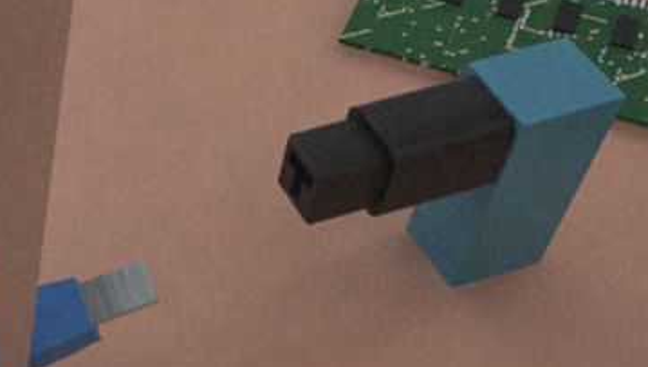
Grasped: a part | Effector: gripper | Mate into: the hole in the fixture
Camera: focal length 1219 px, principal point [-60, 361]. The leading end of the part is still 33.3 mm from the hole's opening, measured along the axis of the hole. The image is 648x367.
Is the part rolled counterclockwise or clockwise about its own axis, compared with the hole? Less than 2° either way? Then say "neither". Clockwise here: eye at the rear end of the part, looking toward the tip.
clockwise
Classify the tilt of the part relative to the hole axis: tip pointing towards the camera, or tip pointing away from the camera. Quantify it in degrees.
towards, 20.8°
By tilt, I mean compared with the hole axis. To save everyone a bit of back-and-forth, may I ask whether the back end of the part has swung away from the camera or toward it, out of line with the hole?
Away
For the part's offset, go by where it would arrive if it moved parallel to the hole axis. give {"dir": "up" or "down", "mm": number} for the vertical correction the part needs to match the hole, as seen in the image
{"dir": "up", "mm": 11.7}
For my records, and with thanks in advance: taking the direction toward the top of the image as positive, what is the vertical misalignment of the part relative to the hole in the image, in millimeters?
-11.7 mm
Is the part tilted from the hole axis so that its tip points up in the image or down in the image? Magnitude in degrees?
up, 5.1°
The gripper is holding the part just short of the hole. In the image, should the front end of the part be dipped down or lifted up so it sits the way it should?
down
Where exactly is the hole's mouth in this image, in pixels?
[297, 180]
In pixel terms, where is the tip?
[153, 284]
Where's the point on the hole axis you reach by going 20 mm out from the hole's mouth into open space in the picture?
[202, 206]
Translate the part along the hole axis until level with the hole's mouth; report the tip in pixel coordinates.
[312, 239]
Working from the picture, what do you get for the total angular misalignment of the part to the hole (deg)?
21.4°
